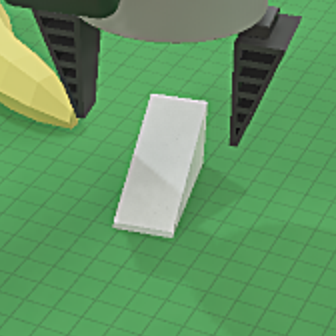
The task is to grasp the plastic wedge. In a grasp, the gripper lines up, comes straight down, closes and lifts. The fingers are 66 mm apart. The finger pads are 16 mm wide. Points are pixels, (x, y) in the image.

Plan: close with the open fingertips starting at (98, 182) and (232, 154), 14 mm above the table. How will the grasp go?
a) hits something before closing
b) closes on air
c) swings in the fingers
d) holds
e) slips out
e
